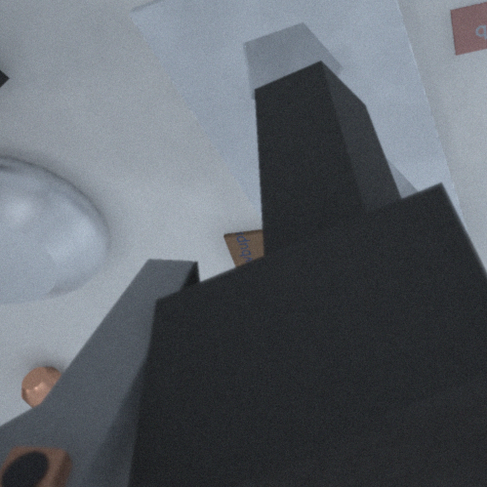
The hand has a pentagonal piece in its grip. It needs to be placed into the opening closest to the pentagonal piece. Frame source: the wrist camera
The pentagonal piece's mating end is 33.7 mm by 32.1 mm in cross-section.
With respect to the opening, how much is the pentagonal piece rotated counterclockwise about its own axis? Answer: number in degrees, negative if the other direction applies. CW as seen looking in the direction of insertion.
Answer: +2

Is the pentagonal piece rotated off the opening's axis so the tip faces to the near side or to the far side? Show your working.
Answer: Tip at [307, 112]
50 mm back along its center line: [332, 231]
If it were straight, that would be at [302, 236]
The difference has a component of 4.5 px to the near side
At about 3.14 px/mm, that's 4.5 / 3.14 = 1.4 mm
Its back end leans asin(1.4 / 50) = 2° that way, so its tip points to the far side
Final answer: Far side

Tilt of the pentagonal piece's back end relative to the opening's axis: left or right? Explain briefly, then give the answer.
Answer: Tip at [307, 112]
50 mm back along its center line: [332, 231]
If it were straight, that would be at [302, 236]
The difference has a component of 29.8 px right
At about 4.48 px/mm, that's 29.8 / 4.48 = 6.7 mm
Its back end leans asin(6.7 / 50) = 8° that way, so its tip points left
Final answer: Right
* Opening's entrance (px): [290, 70]

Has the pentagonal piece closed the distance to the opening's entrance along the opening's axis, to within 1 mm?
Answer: No
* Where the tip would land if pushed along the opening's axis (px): [309, 72]
